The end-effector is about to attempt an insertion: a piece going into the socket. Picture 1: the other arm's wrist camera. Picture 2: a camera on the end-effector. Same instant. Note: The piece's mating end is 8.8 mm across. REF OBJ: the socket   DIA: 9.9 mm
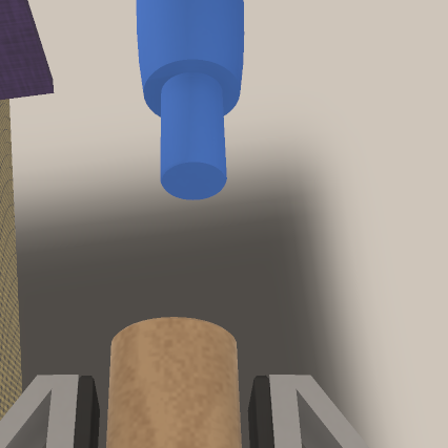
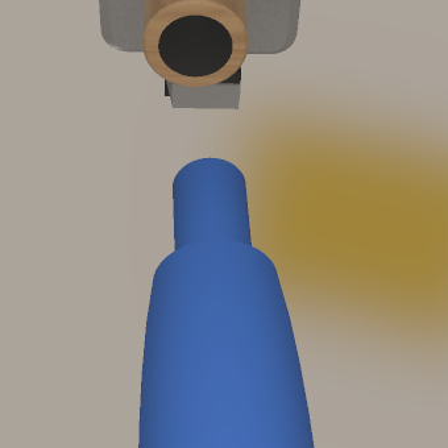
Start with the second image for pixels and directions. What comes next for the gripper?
Shift the piece 1.5 mm left and 2.6 mm toward the camera. Then push it straight in.
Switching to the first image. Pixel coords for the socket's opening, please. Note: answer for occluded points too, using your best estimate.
(173, 343)
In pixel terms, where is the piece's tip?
(193, 181)
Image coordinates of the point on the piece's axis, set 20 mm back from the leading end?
(191, 72)
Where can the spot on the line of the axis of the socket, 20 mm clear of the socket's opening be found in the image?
(173, 195)
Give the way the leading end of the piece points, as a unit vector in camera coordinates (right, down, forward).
[0.00, 0.76, -0.65]
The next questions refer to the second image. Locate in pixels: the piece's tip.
(209, 183)
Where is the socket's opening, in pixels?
(195, 46)
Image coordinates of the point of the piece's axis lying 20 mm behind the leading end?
(217, 312)
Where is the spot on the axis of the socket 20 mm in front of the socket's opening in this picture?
(196, 149)
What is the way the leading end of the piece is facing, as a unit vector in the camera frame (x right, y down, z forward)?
[-0.05, -0.77, 0.63]
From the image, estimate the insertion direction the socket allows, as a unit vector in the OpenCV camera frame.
[-0.01, -0.78, 0.63]
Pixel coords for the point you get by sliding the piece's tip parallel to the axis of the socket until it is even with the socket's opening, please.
(207, 63)
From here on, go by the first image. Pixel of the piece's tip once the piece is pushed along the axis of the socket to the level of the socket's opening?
(196, 349)
